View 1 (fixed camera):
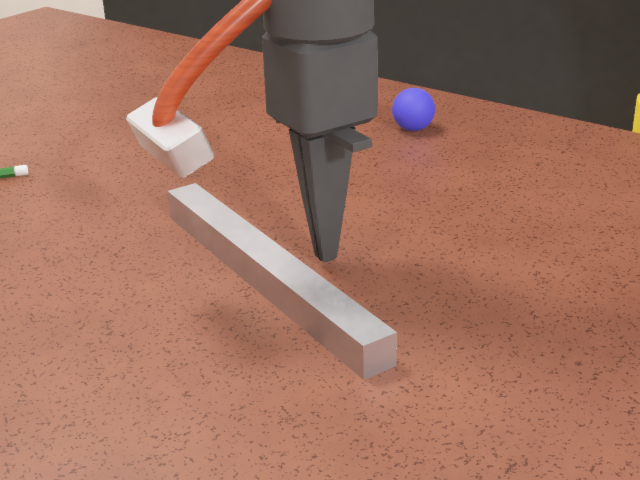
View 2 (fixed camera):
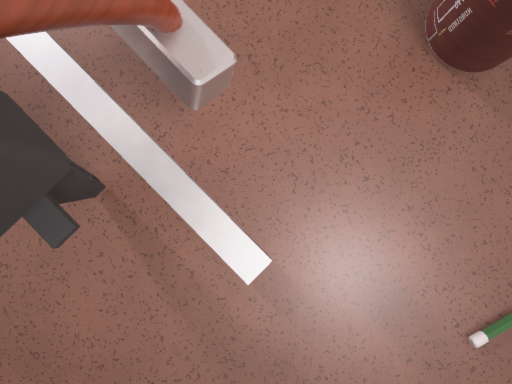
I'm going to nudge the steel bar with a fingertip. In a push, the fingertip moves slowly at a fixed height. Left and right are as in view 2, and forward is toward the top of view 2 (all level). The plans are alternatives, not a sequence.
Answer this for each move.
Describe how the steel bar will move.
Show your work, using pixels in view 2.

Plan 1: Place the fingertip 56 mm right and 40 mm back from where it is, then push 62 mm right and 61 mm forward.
Center of mass: [139, 148]
Path: [168, 239] to [248, 160]
Looking along the push, its line passes 64 mm right of the center of mass.
Pushing on the right turns it counterclockwise.
Answer: It slides, and turns counterclockwise by about 30° (seen from above).

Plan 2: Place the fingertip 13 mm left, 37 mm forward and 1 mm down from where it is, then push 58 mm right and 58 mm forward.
Center of mass: [139, 148]
Path: [81, 140] to [156, 69]
Looking along the push, its line passes 40 mm left of the center of mass.
Pushing on the left turns it clockwise.
Answer: It slides, and turns clockwise by about 30° (seen from above).

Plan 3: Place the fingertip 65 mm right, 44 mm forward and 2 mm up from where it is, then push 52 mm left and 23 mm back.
Center of mass: [139, 148]
Path: [181, 130] to [113, 159]
Looking along the push, its line passes 1 mm right of the center of mass.
That leaves almost no lever to turn it.
Answer: It slides along with almost no turn.

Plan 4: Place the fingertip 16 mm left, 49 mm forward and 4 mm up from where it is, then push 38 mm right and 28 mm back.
Center of mass: [139, 148]
Path: [76, 123] to [123, 158]
Looking along the push, its line passes 14 mm right of the center of mass.
The fingertip meets that side 82° from head-on, so it slides along it, and the force ends up near the center of mass.
Answer: It slides along with almost no turn.

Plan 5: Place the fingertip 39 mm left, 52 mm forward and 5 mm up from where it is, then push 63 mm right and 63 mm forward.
Center of mass: [139, 148]
Path: [45, 119] to [129, 40]
Looking along the push, its line passes 68 mm left of the center of mass.
Pushing on the left turns it clockwise.
Answer: It slides, and turns clockwise by about 30° (seen from above).

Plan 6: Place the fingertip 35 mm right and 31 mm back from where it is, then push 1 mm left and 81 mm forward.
Center of mass: [139, 148]
Path: [140, 227] to [141, 123]
The line of the push goes through the center of mass.
That leaves almost no lever to turn it.
Answer: It slides along with almost no turn.
